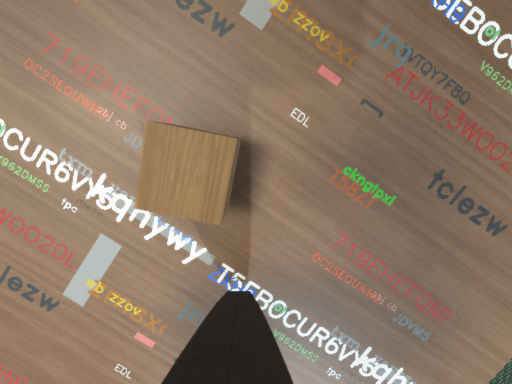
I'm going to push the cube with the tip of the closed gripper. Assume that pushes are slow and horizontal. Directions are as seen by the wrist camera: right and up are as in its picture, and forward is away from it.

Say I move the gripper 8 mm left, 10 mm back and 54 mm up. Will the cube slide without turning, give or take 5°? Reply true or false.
false

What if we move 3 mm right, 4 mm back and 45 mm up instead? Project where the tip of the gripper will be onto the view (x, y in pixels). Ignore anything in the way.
(243, 205)
